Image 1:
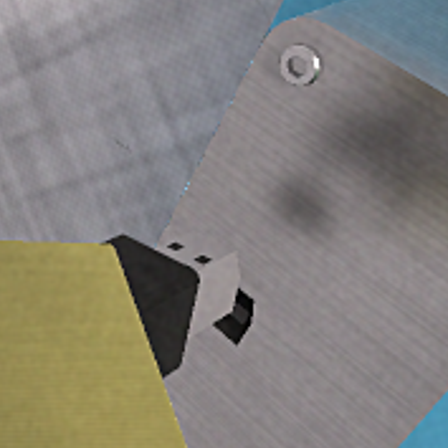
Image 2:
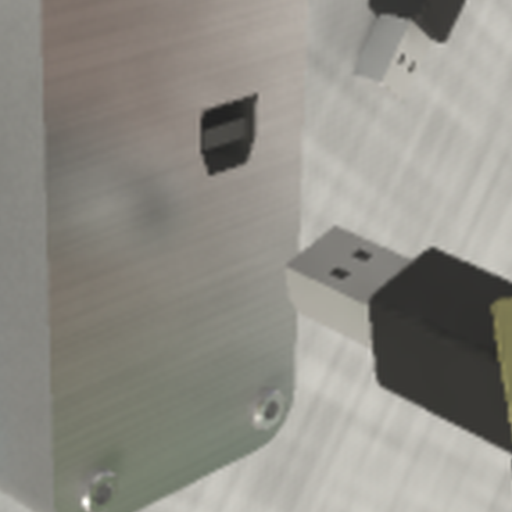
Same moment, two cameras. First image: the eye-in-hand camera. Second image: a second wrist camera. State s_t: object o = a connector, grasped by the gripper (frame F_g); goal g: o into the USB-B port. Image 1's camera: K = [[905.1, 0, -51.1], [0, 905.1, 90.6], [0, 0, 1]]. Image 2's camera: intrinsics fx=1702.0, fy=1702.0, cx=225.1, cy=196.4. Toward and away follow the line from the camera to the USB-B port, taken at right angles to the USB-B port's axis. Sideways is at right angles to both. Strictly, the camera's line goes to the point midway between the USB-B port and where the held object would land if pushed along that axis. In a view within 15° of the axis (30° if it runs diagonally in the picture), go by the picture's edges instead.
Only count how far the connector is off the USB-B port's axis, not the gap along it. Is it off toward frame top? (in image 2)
No

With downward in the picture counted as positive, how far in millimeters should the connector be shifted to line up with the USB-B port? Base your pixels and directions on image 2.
-10.3 mm

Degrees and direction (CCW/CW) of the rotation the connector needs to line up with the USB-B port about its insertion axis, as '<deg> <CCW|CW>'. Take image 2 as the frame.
17 CW

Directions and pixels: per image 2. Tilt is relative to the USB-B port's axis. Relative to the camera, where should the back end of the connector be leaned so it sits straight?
Toward the camera

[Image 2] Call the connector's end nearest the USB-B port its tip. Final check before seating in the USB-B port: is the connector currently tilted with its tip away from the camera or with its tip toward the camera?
It is tilted with its tip 3° toward the camera.

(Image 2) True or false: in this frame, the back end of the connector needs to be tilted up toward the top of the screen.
True

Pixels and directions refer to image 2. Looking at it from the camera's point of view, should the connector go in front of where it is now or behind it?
front
